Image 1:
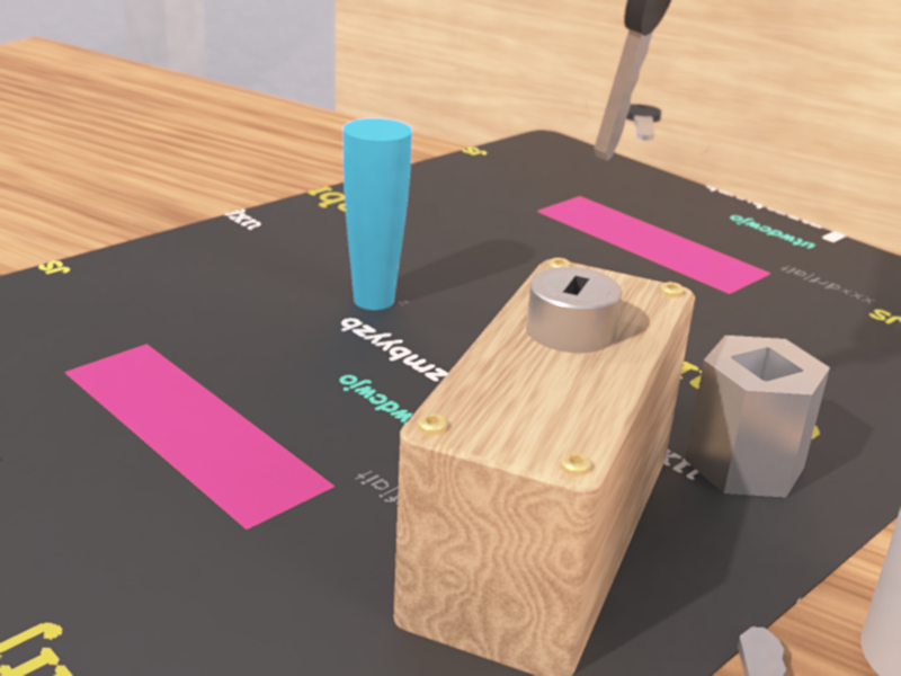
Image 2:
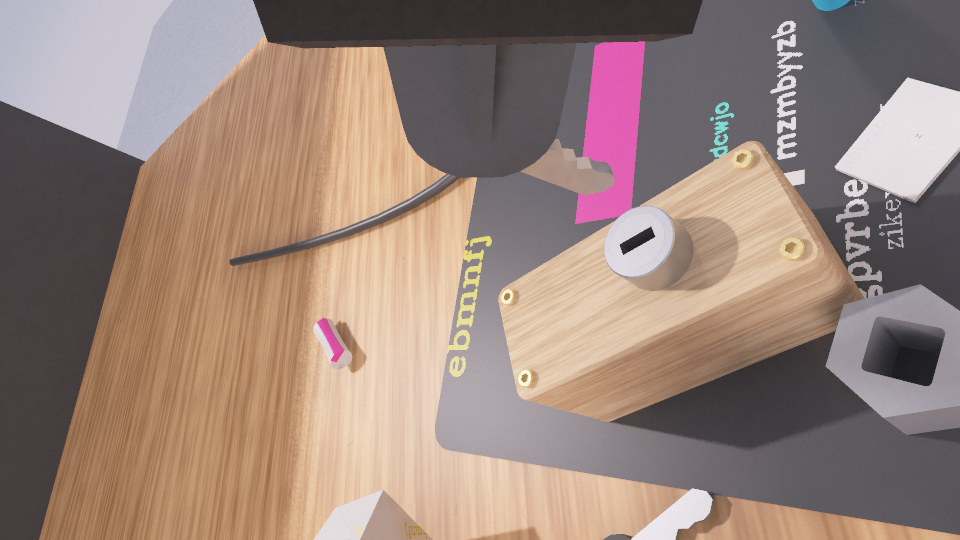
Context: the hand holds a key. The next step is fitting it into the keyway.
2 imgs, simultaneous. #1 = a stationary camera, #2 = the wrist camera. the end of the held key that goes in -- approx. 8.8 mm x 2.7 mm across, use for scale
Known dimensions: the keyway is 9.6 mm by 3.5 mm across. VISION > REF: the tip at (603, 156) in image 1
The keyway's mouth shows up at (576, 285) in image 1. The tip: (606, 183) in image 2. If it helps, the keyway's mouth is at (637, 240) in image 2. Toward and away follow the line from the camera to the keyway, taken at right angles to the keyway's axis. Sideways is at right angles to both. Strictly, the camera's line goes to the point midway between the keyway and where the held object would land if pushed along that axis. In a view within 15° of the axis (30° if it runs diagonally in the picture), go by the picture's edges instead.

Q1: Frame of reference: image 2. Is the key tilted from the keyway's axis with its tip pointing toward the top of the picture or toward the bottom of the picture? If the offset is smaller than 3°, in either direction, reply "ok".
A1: Up

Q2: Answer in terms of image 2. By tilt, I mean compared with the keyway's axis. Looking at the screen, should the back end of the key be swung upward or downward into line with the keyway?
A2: upward

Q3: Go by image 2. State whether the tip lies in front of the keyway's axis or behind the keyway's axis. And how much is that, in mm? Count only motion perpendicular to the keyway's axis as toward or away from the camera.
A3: 3.8 mm in front

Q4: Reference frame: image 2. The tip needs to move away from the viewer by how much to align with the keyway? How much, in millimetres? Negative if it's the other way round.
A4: +3.8

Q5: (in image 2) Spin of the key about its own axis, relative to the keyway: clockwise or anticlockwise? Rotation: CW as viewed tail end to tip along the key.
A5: Clockwise

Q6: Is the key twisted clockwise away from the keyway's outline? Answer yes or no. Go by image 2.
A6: Yes

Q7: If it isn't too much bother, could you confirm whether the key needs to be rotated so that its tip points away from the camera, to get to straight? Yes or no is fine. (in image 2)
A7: No
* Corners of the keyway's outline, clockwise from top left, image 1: (575, 275), (590, 278), (577, 296), (562, 292)
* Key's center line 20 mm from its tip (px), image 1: (630, 68)
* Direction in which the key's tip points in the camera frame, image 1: [-0.18, 0.77, 0.61]
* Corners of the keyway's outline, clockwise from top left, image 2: (619, 244), (651, 226), (655, 237), (623, 255)
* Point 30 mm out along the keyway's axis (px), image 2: (572, 193)
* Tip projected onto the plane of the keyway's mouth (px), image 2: (663, 228)
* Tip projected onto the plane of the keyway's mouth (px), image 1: (589, 273)
